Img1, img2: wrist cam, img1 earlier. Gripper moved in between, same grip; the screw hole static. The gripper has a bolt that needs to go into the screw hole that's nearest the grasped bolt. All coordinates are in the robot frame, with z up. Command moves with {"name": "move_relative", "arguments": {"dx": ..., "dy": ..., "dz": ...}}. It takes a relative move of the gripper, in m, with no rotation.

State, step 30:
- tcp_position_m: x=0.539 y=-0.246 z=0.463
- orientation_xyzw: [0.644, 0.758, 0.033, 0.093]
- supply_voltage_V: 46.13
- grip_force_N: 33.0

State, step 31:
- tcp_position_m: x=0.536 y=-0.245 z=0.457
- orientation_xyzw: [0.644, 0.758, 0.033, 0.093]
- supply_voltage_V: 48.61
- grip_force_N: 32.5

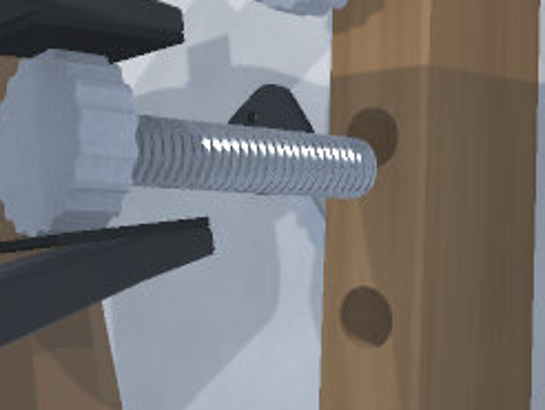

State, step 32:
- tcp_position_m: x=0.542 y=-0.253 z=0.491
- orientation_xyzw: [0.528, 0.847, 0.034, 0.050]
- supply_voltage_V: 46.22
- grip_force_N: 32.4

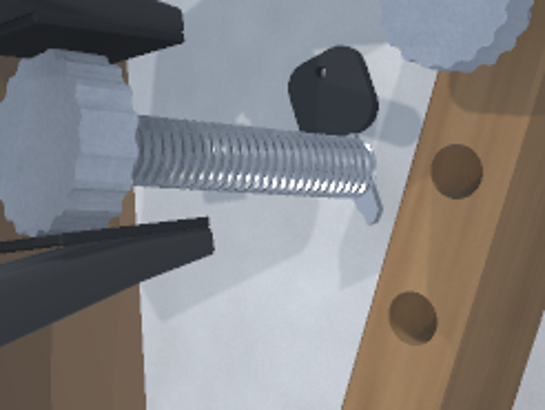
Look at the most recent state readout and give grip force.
32.4 N
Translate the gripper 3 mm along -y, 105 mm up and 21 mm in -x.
{"name": "move_relative", "arguments": {"dx": -0.021, "dy": -0.003, "dz": 0.105}}
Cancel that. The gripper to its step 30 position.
{"name": "move_relative", "arguments": {"dx": -0.003, "dy": 0.007, "dz": -0.028}}
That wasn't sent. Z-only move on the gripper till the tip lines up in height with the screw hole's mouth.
{"name": "move_relative", "arguments": {"dx": 0.000, "dy": 0.000, "dz": -0.045}}
